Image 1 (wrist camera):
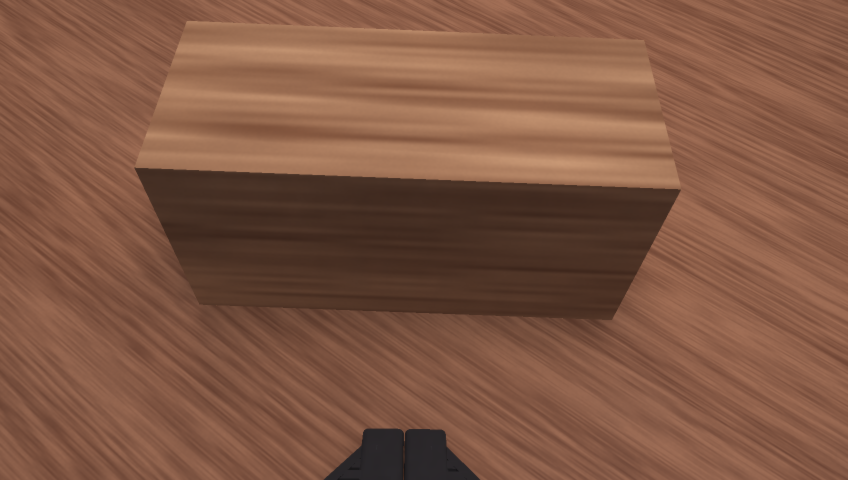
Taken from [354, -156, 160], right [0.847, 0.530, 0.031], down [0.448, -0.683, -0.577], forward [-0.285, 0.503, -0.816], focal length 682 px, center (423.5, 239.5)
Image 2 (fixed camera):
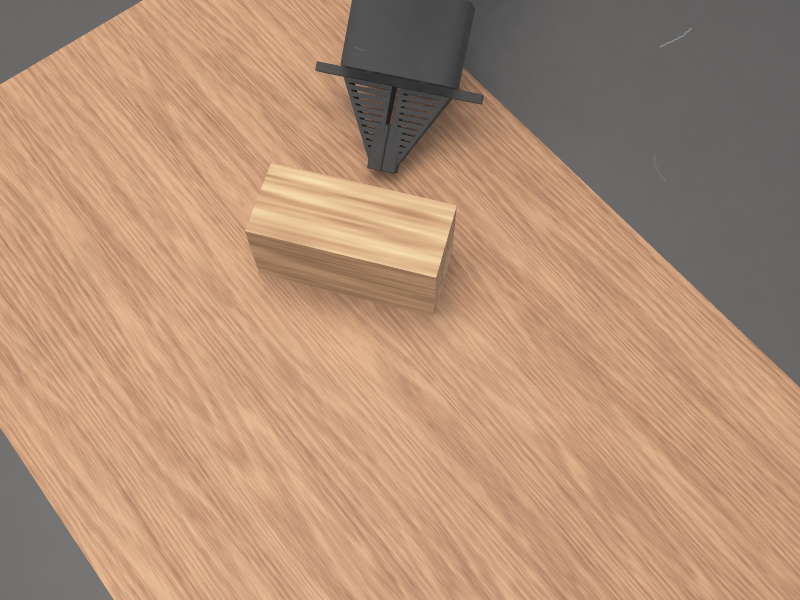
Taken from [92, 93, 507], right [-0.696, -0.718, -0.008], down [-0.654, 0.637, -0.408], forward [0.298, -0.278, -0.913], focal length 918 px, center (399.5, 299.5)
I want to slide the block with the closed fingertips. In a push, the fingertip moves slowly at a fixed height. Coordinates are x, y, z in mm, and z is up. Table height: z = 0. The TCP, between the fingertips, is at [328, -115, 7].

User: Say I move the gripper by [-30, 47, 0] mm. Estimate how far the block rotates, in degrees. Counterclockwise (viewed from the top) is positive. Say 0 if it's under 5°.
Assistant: 0

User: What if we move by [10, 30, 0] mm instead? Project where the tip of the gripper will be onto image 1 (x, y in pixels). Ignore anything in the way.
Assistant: [506, 370]

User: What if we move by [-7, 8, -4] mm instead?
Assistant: [397, 416]

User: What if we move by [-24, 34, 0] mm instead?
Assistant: [398, 294]

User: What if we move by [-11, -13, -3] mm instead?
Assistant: [332, 479]

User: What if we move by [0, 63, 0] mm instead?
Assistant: [529, 259]
